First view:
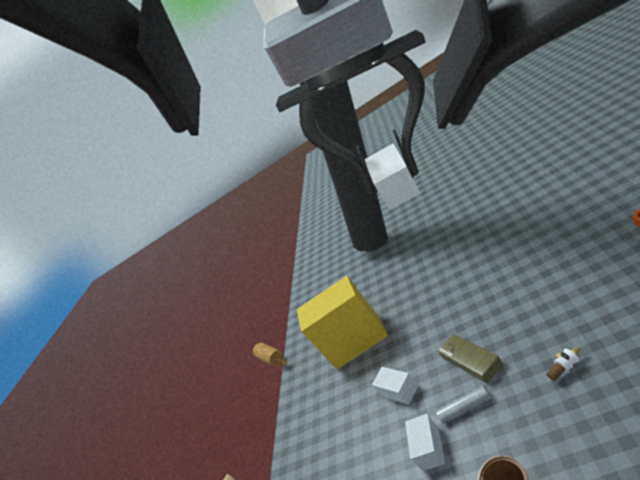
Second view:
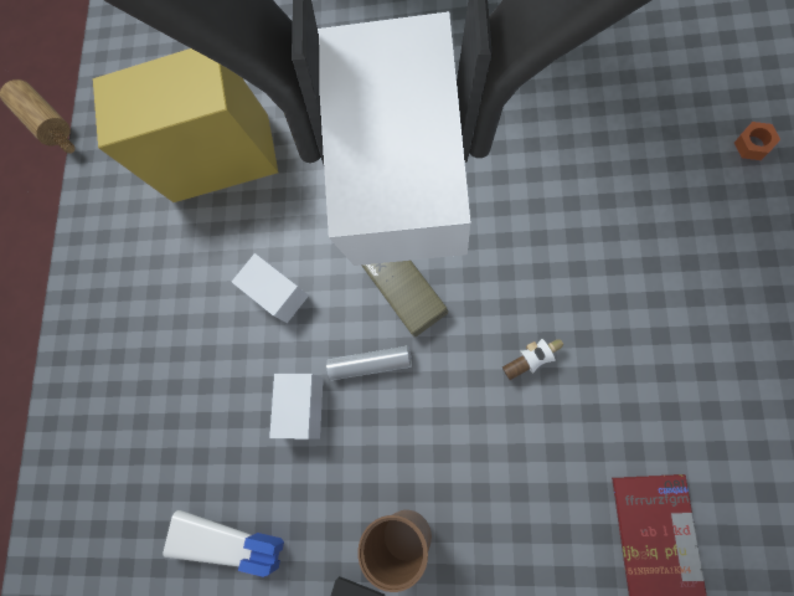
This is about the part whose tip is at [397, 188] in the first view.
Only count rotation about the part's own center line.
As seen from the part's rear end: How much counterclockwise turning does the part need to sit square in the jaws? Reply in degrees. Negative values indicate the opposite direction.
+5
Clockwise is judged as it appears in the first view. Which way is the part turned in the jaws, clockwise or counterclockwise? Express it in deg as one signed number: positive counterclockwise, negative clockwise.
+5
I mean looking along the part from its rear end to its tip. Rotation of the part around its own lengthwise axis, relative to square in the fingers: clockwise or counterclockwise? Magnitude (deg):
Clockwise, 5 degrees
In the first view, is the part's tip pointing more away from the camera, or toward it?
Toward
